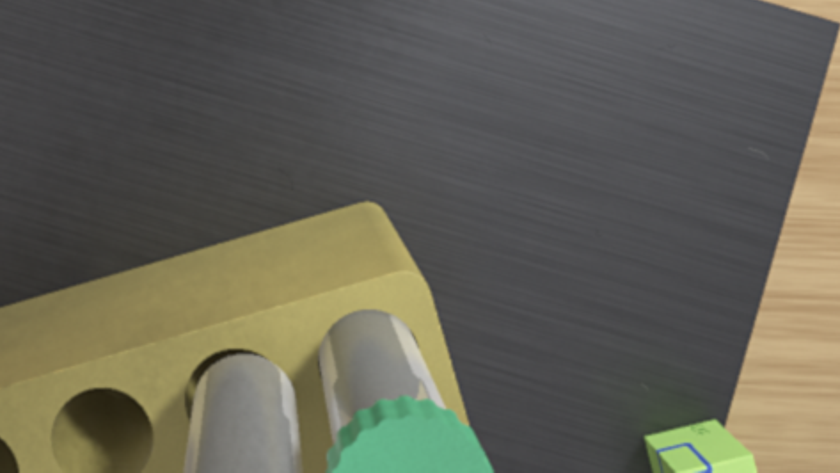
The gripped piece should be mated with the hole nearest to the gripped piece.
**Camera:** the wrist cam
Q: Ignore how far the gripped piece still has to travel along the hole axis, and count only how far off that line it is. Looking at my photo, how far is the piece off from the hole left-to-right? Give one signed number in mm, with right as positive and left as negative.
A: +2.3 mm
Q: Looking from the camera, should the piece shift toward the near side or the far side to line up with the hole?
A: Far side
